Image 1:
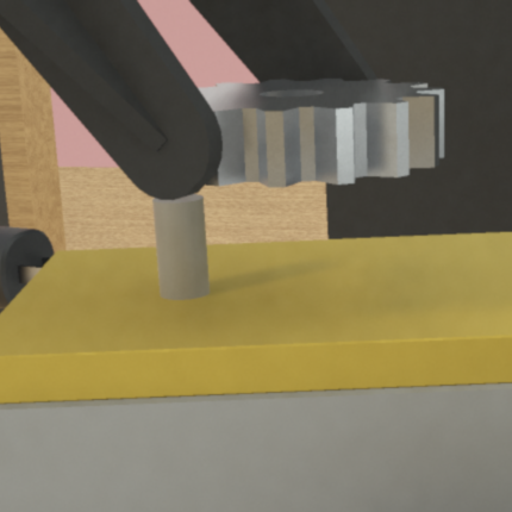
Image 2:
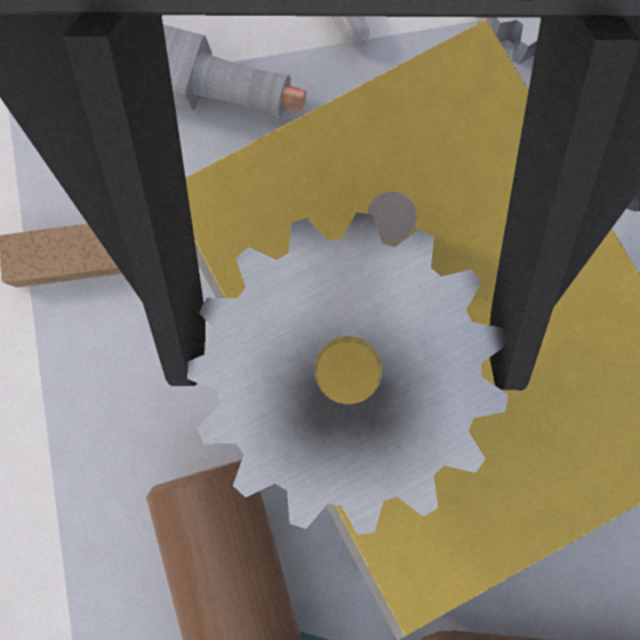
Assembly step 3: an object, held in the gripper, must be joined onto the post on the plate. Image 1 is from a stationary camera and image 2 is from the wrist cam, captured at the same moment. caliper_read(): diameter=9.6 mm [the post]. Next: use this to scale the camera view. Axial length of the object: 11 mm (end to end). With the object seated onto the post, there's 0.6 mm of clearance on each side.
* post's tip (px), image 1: [177, 198]
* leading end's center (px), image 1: [294, 161]
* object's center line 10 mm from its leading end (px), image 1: [291, 102]
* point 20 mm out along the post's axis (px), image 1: [170, 91]
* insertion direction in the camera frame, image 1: [0.04, 0.96, 0.27]
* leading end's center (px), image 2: [348, 372]
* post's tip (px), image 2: [392, 215]
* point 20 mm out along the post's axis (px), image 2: [399, 182]
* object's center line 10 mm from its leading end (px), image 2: [348, 370]
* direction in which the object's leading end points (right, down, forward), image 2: [0.01, 0.10, 1.00]
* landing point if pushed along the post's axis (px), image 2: [348, 375]
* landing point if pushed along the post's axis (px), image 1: [296, 215]

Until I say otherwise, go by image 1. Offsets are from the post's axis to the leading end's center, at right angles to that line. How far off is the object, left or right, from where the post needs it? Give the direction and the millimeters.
21.2 mm right

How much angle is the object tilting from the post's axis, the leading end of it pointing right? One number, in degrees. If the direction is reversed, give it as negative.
-0.8

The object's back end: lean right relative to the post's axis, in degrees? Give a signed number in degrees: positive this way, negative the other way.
0.8

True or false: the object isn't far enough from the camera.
True

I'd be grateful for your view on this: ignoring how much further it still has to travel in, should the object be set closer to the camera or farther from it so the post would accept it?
farther

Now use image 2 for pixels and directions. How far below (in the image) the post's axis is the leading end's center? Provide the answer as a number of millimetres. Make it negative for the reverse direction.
30.8

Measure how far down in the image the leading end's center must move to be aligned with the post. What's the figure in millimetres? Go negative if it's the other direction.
-30.8
